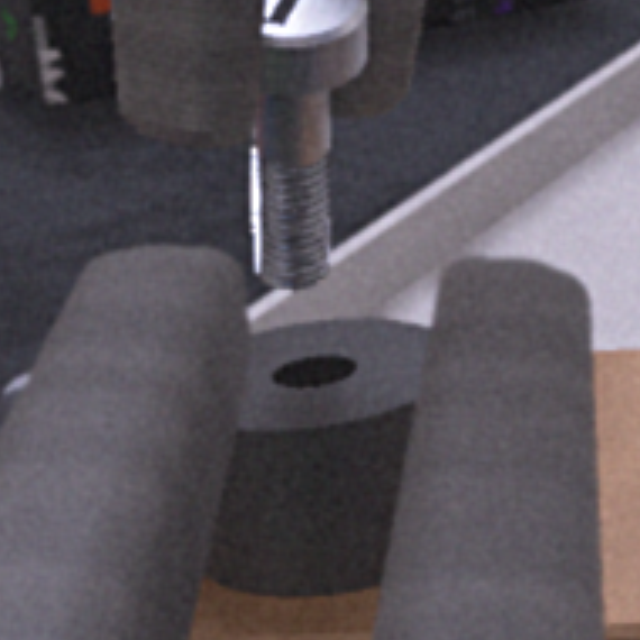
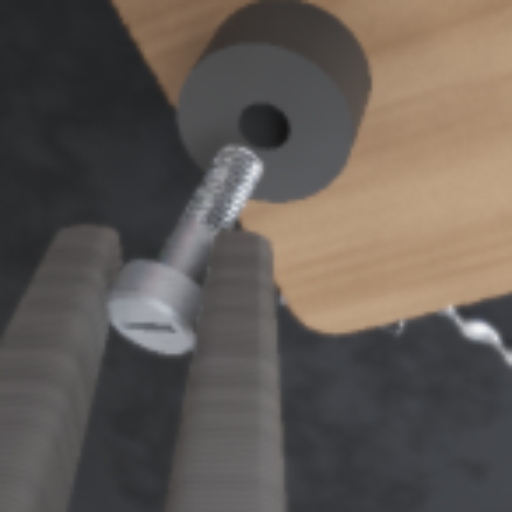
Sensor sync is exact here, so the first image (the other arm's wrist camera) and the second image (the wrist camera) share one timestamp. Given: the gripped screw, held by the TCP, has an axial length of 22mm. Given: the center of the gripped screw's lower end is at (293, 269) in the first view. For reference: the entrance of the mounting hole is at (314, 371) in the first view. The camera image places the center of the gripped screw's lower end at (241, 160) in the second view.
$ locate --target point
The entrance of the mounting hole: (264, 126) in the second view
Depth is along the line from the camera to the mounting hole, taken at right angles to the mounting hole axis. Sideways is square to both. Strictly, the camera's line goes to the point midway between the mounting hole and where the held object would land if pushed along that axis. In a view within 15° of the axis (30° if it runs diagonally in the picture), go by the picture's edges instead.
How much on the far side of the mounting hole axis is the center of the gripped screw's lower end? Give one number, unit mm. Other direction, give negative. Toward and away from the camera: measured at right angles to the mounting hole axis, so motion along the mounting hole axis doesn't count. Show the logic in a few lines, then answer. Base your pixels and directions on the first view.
The first view: tip at (293, 269), mounting hole at (314, 371)
The second view: tip at (241, 160), mounting hole at (264, 126)
Let g be the gap along the axis, d the offset away from the first view's camera, and s the offset to the right in the first view
s ≈ -0.4 mm
In the first view it looks 7.0 mm out along the axis: 0.93 g + 0.36 d = 7.0
In the second view it looks 4.2 mm out along the axis: 0.54 g - 0.77 d + 0.35 s = 4.2
Solving: g = 7.6 mm, d = -0.3 mm
=> -0.3

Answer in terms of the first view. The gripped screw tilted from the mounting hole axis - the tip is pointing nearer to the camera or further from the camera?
further

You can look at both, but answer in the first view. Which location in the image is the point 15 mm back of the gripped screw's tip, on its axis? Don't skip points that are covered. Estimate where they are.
(291, 85)

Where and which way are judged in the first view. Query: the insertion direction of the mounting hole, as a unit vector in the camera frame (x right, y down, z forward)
[0.07, 0.93, 0.35]

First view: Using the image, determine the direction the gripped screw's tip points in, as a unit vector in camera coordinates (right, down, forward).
[-0.10, 0.78, 0.62]

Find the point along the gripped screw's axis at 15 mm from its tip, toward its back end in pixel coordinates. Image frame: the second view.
(178, 271)

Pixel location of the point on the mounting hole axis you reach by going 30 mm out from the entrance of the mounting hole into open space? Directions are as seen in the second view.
(184, 292)

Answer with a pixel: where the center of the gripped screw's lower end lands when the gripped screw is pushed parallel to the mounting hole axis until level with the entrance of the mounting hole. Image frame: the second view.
(259, 125)

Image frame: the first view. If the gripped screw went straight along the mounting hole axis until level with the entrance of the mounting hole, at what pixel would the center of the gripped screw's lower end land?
(308, 374)
